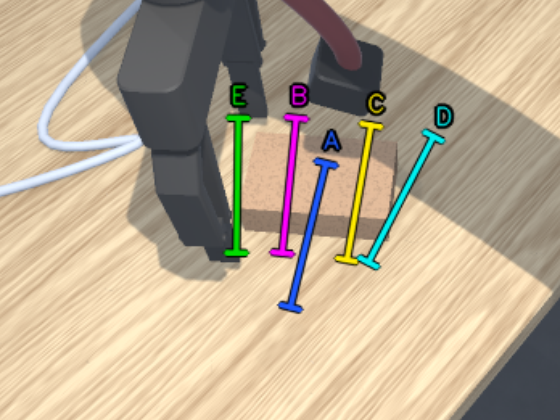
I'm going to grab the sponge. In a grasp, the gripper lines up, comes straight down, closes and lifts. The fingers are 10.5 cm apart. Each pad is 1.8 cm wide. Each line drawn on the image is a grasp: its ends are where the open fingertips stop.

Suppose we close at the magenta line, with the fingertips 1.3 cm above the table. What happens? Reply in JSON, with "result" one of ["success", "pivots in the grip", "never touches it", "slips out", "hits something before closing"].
{"result": "success"}
